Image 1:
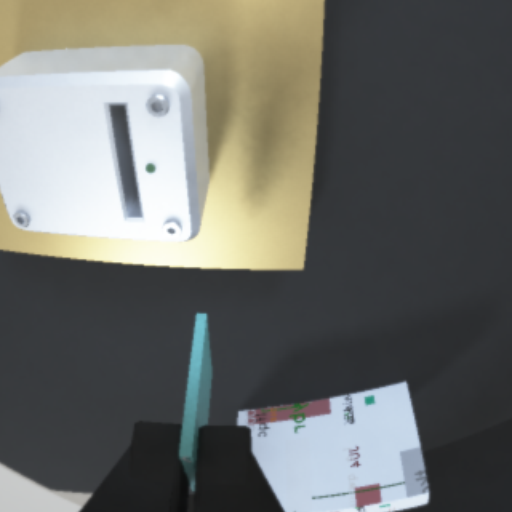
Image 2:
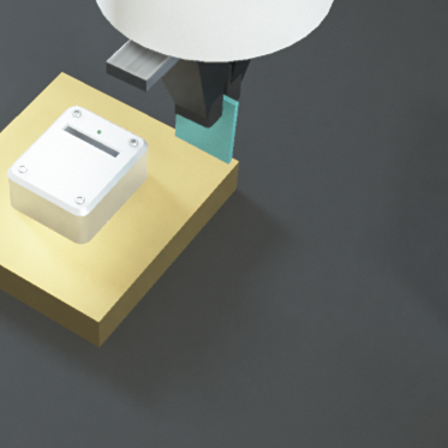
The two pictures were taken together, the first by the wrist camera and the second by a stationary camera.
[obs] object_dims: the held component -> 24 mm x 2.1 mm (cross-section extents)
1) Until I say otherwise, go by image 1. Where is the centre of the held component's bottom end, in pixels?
[205, 344]

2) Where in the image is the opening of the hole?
[125, 167]

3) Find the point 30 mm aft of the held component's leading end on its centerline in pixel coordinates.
[192, 467]

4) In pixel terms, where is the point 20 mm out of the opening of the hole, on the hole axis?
[90, 234]

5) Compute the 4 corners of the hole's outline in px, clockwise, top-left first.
[107, 106], [124, 106], [141, 220], [127, 219]

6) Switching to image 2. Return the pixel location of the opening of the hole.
[91, 140]

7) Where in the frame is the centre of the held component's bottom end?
[202, 148]

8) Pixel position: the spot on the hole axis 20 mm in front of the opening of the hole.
[90, 104]

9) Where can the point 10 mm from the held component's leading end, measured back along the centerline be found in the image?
[204, 130]

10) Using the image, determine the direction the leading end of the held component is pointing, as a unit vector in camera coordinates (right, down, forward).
[0.03, 0.65, 0.76]

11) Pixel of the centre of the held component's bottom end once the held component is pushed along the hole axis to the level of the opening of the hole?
[201, 164]

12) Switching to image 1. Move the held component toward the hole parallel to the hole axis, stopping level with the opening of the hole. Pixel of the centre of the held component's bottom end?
[209, 315]

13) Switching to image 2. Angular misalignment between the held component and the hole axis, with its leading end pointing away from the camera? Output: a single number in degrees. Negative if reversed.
-1

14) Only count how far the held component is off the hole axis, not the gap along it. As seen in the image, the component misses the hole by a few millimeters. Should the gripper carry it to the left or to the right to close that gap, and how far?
To the left, 42.2 mm

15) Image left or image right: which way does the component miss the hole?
Image right

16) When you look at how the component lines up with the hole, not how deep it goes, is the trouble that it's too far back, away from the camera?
No

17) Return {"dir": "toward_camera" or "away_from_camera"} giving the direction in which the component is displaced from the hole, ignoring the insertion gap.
{"dir": "toward_camera"}

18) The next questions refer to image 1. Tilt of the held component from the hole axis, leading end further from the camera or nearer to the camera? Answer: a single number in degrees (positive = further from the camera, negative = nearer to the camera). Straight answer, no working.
0
